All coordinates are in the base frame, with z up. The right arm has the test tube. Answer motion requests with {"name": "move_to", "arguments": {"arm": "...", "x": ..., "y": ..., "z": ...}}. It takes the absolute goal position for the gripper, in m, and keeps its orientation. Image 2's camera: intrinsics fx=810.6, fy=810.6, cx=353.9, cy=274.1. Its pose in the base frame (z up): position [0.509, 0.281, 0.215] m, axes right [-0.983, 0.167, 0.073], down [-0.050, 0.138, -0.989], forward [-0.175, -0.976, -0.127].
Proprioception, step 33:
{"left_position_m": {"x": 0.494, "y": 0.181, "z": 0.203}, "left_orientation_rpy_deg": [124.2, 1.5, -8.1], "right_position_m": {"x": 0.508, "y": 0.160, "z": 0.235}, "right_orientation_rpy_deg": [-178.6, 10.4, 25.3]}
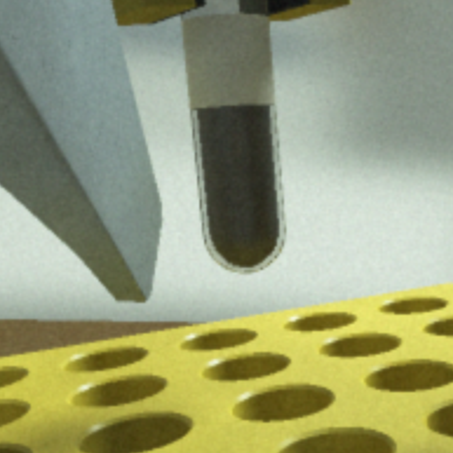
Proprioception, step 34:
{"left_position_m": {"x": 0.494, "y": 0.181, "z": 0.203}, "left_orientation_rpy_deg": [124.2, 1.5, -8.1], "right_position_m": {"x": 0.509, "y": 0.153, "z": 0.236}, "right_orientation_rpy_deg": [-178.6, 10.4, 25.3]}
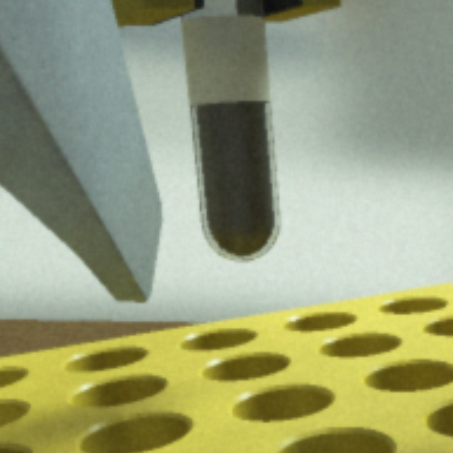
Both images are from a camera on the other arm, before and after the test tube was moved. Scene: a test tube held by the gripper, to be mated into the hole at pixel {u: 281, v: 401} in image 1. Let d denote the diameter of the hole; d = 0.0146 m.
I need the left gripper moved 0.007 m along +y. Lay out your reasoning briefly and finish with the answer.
Now at {"x": 0.494, "y": 0.181, "z": 0.203}
Move by {"x": 0.000, "y": 0.007, "z": 0.000}
x: 0.494 + 0.000 = 0.494
y: 0.181 + 0.007 = 0.188
z: 0.203 + 0.000 = 0.203
Answer: {"name": "move_to", "arguments": {"arm": "left", "x": 0.494, "y": 0.188, "z": 0.203}}
